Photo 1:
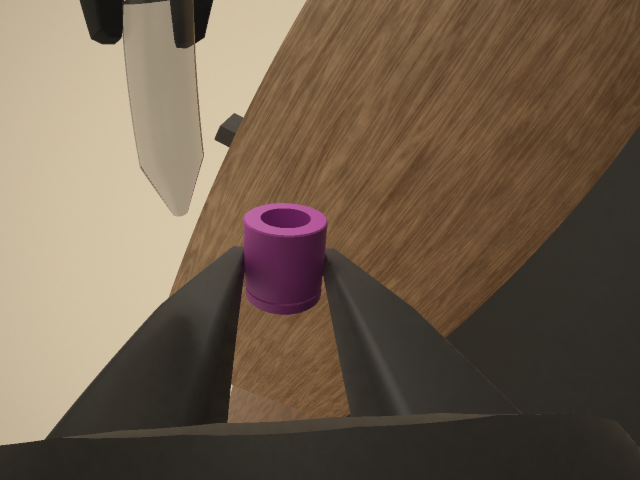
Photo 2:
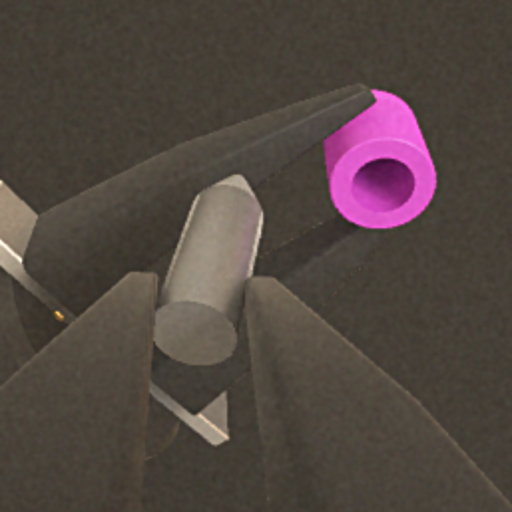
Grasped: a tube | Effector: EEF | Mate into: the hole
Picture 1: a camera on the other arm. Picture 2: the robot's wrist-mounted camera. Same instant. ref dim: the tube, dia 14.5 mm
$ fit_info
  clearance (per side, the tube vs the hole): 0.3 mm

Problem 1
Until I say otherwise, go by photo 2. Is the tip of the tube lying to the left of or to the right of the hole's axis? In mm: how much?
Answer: left, 32.3 mm

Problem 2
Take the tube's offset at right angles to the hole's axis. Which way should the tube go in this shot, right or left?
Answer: It should go right.

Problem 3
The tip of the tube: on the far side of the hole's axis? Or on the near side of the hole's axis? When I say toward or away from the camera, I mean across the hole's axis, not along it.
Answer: near side

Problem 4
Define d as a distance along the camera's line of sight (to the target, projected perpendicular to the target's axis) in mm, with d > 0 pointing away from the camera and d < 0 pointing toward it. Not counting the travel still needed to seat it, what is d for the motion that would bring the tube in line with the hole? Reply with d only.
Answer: 11.4

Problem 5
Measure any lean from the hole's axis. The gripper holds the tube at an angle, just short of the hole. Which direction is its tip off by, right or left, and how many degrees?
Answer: Right, 7.0 degrees

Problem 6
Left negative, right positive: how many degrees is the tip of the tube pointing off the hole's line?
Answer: 7.0°
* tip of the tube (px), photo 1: [180, 212]
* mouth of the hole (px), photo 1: [285, 217]
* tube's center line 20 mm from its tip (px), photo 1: [167, 129]
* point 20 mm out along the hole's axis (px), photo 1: [288, 151]
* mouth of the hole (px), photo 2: [383, 185]
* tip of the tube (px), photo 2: [237, 181]
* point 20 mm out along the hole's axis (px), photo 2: [395, 235]
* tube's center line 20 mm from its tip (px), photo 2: [221, 235]
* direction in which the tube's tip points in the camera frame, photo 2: [0.10, -0.62, 0.78]
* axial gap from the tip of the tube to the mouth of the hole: 10.4 mm
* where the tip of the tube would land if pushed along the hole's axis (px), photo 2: [238, 158]
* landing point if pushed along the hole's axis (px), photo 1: [184, 252]
